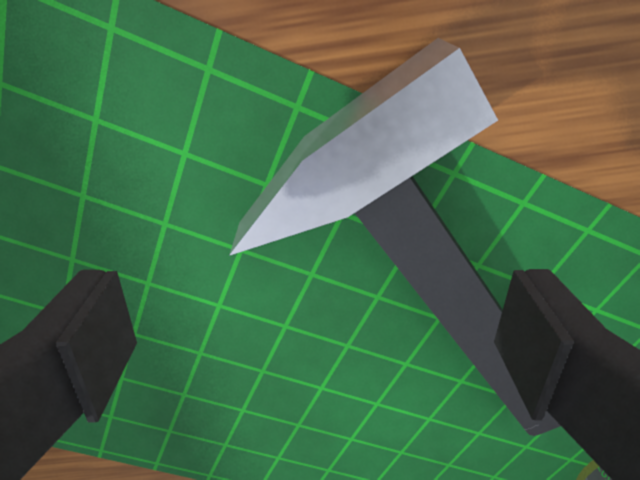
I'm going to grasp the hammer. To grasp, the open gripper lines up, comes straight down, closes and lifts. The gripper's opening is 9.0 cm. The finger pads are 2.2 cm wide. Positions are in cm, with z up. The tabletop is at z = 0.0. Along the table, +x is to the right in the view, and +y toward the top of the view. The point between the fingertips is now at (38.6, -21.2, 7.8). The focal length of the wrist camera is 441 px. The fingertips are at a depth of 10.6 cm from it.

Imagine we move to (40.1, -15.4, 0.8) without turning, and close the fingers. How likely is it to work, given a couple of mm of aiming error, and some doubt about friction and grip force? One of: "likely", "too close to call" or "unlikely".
unlikely

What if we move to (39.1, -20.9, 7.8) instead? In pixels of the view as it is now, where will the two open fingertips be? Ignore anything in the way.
(148, 299) and (526, 298)

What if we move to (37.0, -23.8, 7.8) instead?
(90, 384) and (422, 383)

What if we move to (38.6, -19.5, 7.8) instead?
(111, 248) and (518, 247)

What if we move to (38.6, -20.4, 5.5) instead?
(152, 235) and (478, 234)

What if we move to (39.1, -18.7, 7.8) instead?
(127, 218) and (550, 218)

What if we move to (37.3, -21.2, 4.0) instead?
(131, 231) and (418, 230)

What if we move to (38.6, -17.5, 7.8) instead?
(87, 161) and (541, 161)
